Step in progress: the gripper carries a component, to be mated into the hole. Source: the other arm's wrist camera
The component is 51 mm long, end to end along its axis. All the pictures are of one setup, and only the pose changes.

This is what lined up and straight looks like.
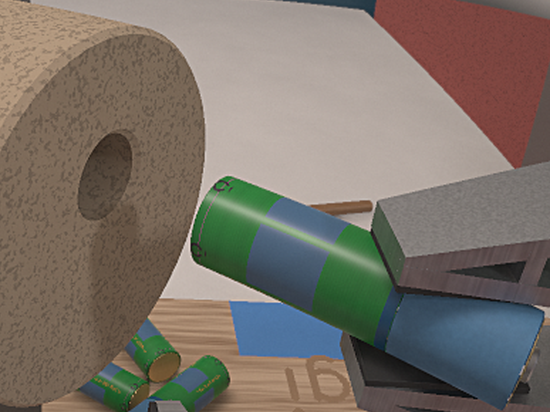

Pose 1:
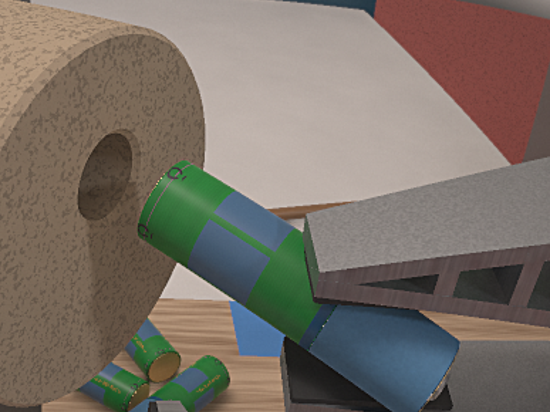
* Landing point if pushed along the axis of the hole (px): (111, 178)

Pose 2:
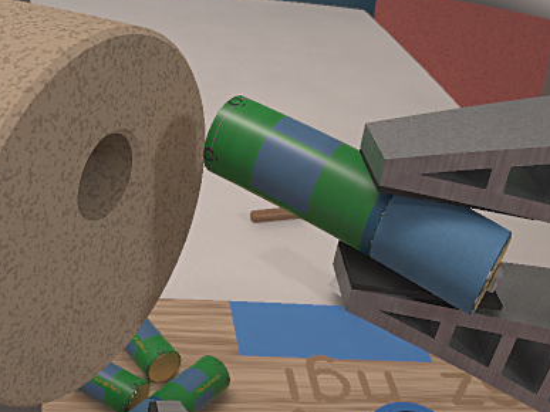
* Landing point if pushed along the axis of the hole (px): (175, 116)

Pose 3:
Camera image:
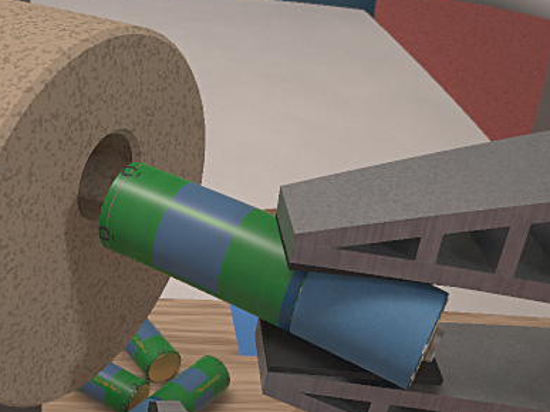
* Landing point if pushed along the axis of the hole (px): (90, 192)

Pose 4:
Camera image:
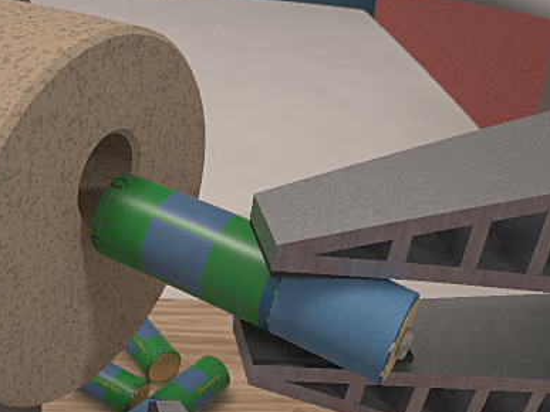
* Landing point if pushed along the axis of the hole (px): (106, 210)
